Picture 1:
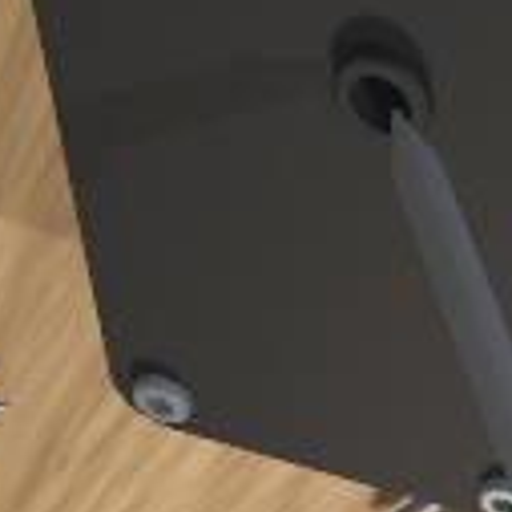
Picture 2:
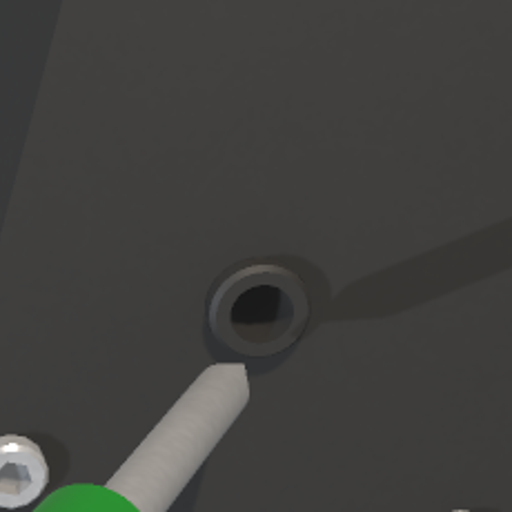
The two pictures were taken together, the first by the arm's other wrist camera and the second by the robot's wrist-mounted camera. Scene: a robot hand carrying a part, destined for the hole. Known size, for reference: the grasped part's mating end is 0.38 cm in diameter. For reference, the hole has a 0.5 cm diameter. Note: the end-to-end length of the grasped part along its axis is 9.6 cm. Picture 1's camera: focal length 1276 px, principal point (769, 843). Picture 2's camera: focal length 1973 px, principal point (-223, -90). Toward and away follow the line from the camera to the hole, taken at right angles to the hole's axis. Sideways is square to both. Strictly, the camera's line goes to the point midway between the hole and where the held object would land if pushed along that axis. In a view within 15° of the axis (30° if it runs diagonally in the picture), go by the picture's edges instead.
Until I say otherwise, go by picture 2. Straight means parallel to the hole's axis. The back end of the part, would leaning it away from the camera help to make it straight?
Yes

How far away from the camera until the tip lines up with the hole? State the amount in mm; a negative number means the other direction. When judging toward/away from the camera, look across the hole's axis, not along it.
-0.8

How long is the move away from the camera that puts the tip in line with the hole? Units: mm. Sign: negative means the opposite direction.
-0.8

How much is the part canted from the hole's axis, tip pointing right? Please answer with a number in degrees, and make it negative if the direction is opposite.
19.5

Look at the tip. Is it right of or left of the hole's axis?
left

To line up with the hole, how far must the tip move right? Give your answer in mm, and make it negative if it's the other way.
3.4

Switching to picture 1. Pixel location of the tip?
(395, 111)

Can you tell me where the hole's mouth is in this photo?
(380, 105)

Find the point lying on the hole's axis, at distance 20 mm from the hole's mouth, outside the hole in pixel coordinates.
(315, 278)

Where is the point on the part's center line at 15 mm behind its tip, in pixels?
(455, 267)

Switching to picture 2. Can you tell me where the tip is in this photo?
(241, 367)

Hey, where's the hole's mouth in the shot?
(262, 314)

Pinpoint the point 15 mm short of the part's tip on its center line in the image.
(190, 430)

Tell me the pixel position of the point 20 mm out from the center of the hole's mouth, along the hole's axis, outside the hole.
(346, 454)

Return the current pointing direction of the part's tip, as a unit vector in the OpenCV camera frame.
[0.44, -0.08, 0.89]

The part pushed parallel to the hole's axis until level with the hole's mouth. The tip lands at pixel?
(228, 343)

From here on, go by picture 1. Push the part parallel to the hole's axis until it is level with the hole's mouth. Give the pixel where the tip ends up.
(406, 81)

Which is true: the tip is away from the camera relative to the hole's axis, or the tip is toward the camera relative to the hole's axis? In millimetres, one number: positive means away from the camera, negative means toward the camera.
-3.3
